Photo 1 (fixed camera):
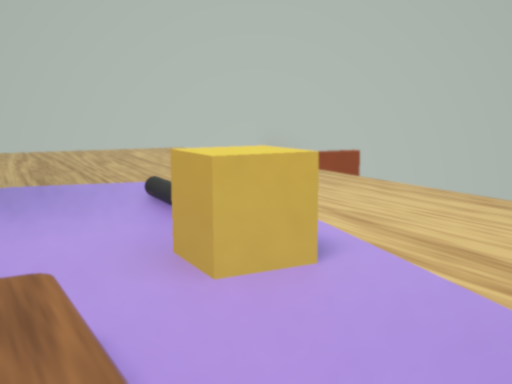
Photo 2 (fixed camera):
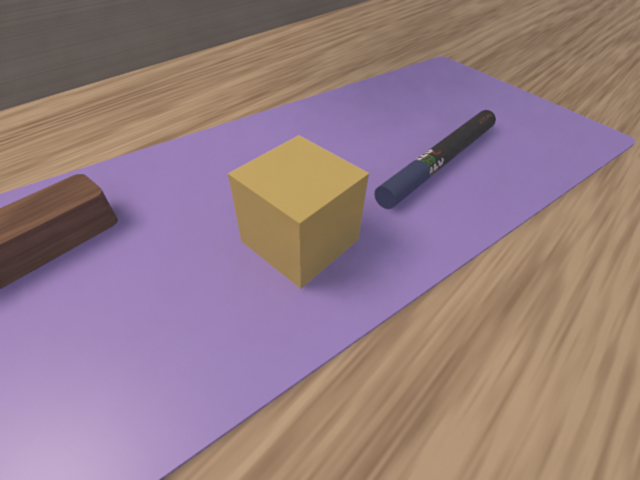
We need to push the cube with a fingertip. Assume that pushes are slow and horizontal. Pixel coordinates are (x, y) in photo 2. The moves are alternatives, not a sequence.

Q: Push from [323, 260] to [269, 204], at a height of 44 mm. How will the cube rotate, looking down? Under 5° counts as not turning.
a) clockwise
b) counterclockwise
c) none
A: a

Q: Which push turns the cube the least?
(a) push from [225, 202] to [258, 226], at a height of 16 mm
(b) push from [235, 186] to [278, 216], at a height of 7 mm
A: (b)

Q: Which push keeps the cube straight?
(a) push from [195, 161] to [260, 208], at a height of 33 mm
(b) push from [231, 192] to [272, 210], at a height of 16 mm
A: (b)
